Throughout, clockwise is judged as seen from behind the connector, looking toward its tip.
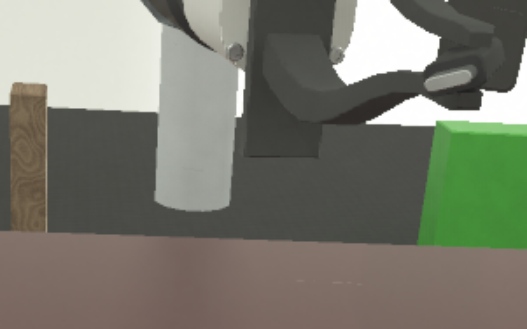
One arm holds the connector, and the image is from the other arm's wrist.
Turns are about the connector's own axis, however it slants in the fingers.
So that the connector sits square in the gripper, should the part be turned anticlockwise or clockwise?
Anticlockwise
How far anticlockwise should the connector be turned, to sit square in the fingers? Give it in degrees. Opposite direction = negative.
20
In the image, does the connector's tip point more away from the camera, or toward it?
Toward
